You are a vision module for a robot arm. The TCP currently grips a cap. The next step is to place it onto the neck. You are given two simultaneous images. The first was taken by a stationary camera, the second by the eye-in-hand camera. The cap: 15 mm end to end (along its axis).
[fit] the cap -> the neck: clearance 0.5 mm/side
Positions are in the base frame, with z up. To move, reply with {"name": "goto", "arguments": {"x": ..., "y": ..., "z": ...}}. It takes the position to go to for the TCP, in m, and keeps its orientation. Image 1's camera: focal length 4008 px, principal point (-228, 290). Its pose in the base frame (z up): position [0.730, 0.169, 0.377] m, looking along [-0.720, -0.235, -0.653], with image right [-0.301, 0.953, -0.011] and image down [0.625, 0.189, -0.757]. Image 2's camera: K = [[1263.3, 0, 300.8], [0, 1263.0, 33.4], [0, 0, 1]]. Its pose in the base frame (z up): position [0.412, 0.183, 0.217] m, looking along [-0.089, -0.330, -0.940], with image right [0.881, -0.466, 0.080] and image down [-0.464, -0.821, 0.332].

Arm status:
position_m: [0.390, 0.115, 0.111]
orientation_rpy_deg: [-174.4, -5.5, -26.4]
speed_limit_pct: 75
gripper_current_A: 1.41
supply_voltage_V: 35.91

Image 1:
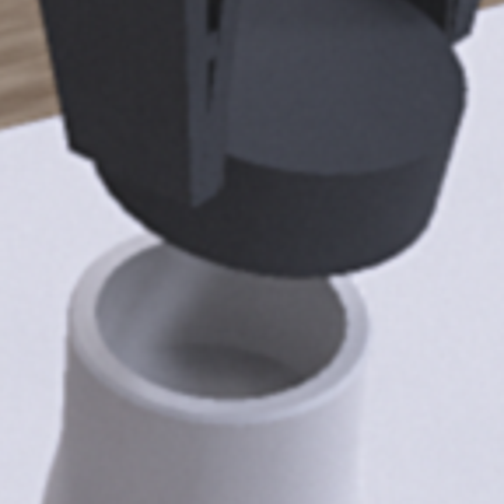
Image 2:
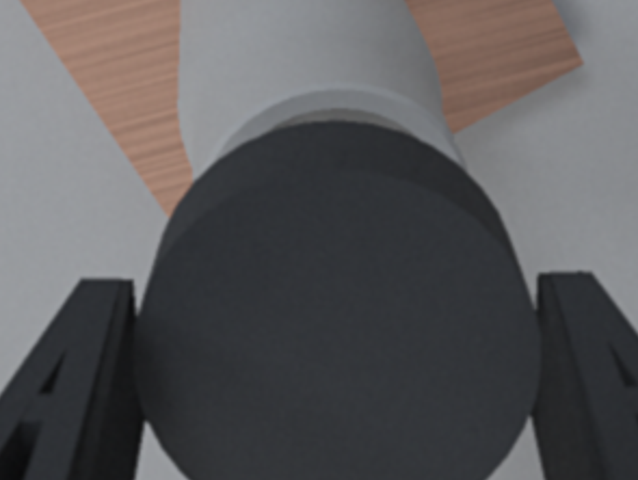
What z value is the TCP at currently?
0.111 m

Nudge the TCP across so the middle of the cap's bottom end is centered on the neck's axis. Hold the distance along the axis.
{"name": "goto", "arguments": {"x": 0.391, "y": 0.112, "z": 0.111}}
